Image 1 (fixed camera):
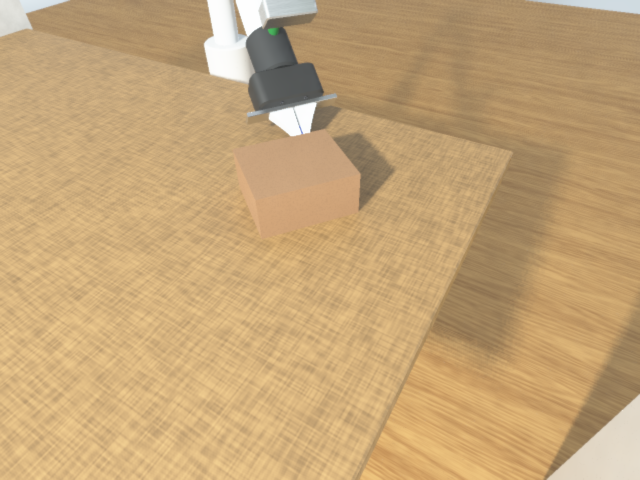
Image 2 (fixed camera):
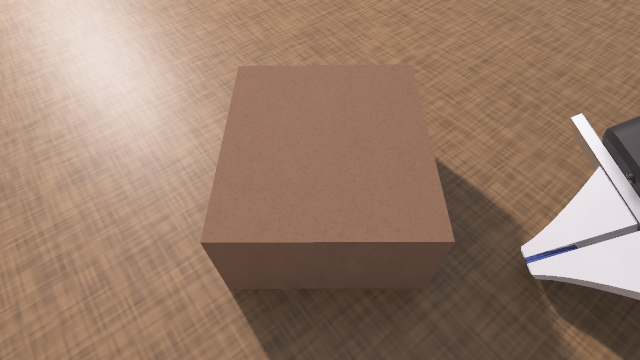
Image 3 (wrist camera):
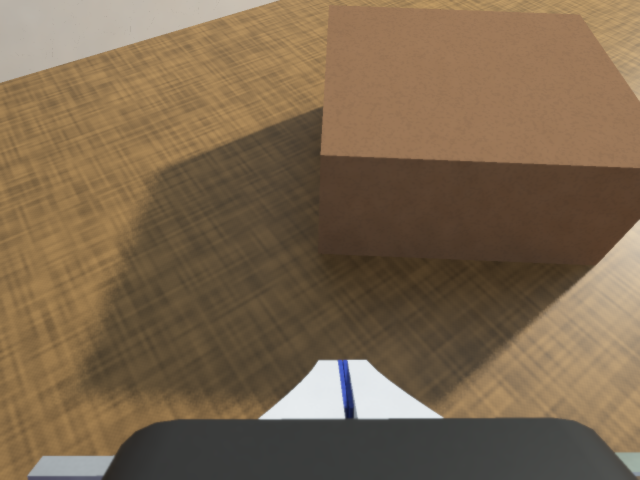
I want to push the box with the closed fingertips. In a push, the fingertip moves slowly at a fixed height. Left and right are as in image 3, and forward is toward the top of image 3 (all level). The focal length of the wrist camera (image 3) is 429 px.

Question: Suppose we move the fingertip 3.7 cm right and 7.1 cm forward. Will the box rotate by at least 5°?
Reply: No.

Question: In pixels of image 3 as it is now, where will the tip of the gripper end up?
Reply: (424, 204)

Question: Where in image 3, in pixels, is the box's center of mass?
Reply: (455, 128)
